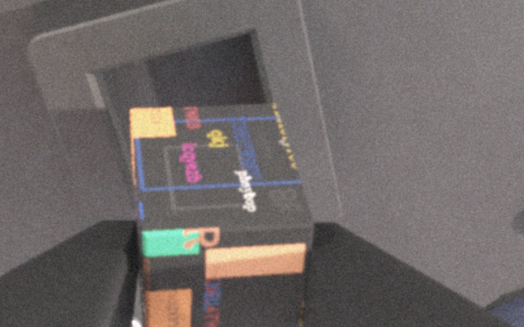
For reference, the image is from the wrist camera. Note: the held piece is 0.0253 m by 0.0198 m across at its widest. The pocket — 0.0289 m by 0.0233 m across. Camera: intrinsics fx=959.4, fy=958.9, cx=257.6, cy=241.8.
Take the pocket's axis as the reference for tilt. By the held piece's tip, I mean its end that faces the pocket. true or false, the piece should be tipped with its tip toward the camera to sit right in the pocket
false
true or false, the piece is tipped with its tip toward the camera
true
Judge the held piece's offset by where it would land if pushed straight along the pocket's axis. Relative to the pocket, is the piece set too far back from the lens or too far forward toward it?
Too far back from the lens, 0.9 mm.
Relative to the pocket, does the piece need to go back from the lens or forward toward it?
Forward toward the lens, 0.9 mm.
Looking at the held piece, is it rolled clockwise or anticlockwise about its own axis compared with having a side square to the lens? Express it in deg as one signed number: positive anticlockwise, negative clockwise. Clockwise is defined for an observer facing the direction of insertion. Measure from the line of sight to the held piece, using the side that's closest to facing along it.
-9
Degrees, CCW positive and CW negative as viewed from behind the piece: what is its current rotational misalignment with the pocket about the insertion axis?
-14°
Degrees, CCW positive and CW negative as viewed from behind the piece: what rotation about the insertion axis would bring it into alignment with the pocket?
14°
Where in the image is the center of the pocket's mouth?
(197, 141)
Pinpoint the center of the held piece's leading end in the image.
(202, 181)
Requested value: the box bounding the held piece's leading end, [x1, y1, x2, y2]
[133, 104, 271, 250]
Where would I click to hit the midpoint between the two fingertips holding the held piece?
(218, 243)
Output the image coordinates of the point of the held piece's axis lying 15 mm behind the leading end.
(214, 246)
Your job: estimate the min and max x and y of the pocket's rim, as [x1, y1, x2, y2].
[93, 35, 289, 236]
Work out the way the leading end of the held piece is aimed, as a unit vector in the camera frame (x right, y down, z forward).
[-0.15, -0.63, 0.77]
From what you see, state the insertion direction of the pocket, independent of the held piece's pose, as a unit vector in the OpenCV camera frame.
[-0.15, -0.56, 0.82]
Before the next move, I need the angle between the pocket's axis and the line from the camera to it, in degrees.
29
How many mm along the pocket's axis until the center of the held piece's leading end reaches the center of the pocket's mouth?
10.3 mm
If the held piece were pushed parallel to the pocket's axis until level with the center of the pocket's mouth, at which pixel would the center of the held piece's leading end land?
(195, 147)
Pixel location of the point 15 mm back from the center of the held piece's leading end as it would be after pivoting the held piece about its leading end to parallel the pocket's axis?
(213, 238)
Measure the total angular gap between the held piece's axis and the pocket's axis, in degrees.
5
